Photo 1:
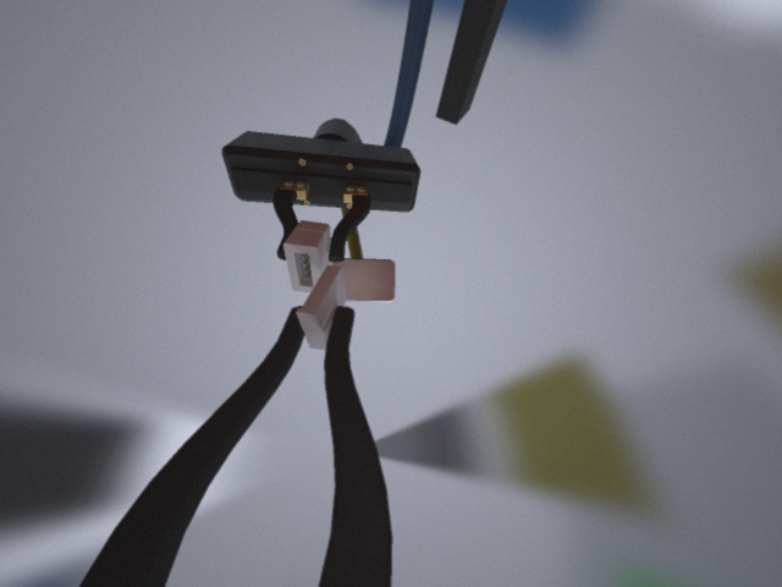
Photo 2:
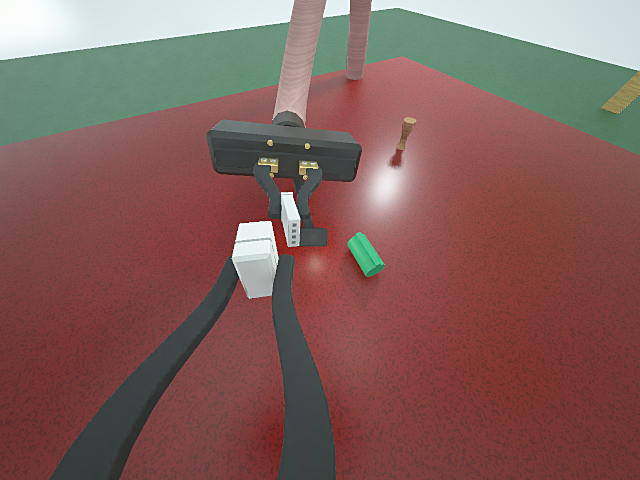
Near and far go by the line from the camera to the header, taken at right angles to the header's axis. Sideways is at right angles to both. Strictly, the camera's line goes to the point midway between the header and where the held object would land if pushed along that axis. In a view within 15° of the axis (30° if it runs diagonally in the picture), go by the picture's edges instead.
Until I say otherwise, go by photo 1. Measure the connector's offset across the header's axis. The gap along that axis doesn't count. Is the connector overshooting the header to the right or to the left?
right
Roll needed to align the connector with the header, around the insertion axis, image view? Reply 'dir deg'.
cw 6.9
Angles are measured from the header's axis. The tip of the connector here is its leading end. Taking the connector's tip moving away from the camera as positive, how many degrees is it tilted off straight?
-3.3°
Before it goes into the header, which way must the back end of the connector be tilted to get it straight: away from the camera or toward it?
The back end must be tilted 3.3° toward the camera.
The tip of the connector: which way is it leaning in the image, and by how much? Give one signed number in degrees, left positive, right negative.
-5.1°
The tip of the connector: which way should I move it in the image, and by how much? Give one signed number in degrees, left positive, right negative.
5.1°
